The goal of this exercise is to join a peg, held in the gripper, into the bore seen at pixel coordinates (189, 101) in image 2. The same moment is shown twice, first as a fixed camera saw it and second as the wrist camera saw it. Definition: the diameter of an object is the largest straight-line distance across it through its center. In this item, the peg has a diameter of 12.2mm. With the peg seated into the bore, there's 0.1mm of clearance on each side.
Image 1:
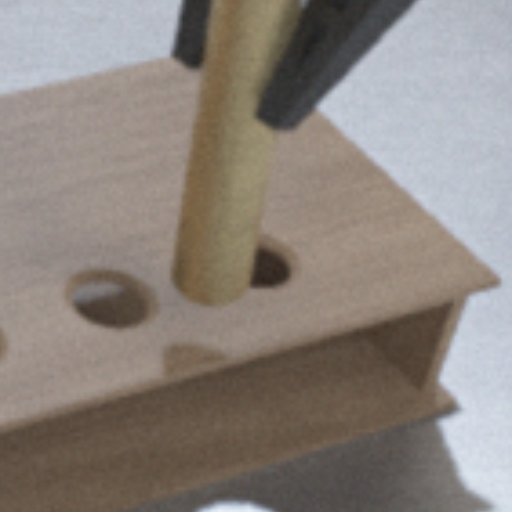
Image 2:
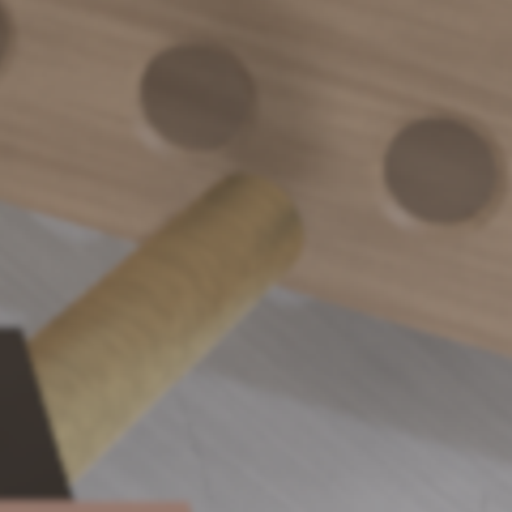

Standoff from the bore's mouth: 8 mm
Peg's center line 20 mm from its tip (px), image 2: [160, 309]
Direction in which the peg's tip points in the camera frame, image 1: [0.04, 0.66, 0.75]
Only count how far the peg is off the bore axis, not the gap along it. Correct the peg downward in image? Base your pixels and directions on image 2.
No
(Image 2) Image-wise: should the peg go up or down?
Up
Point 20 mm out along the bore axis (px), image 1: [135, 201]
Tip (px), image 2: [252, 226]
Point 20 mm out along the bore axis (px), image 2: [136, 162]
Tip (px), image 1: [209, 276]
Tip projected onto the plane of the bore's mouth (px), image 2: [269, 198]
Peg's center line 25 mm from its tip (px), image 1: [227, 172]
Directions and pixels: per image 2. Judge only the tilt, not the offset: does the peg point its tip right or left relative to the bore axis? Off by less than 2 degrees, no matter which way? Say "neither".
Right
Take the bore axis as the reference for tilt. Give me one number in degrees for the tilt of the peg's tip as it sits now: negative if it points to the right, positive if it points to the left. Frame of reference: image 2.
-13°
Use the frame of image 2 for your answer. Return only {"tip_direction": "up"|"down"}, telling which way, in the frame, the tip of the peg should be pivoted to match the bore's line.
{"tip_direction": "down"}
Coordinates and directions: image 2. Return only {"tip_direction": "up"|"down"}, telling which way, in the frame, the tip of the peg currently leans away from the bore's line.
{"tip_direction": "up"}
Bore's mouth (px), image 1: [111, 299]
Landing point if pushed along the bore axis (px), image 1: [198, 315]
